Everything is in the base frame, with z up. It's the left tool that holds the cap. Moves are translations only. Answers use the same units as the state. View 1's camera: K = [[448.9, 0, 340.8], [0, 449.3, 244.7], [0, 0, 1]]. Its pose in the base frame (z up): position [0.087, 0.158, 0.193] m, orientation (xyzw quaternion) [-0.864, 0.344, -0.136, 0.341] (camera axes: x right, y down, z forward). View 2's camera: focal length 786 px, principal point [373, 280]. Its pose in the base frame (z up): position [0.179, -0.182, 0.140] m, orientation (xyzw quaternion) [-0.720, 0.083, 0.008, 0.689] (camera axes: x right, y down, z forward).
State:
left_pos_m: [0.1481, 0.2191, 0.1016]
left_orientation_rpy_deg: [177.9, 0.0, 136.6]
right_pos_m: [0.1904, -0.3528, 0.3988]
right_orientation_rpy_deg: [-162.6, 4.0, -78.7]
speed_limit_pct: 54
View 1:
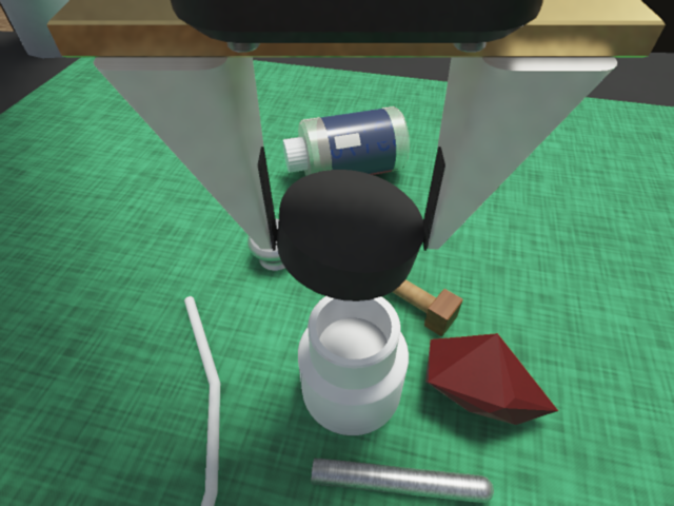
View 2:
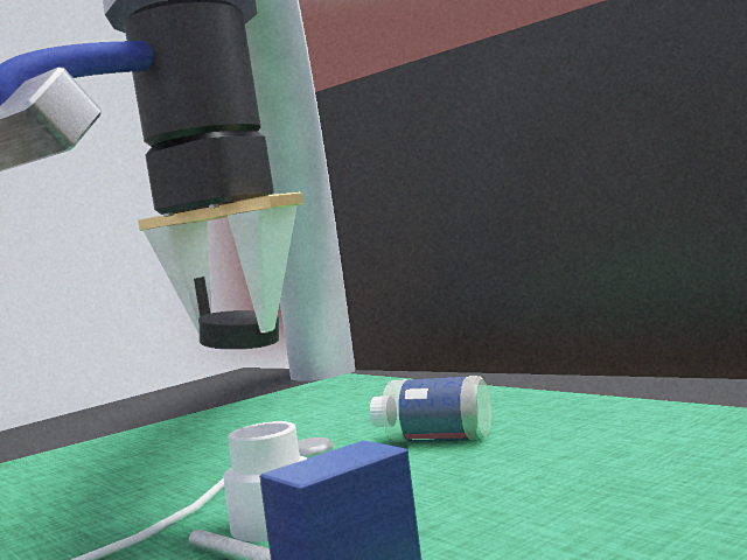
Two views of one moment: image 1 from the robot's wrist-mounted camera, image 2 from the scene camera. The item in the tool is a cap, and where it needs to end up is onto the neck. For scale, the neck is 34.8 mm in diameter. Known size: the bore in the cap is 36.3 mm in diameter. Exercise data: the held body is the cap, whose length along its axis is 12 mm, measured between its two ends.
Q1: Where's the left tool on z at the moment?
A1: 0.1016 m

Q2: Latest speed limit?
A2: 54%

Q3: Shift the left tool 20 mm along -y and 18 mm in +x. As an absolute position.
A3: [0.1661, 0.1991, 0.1016]
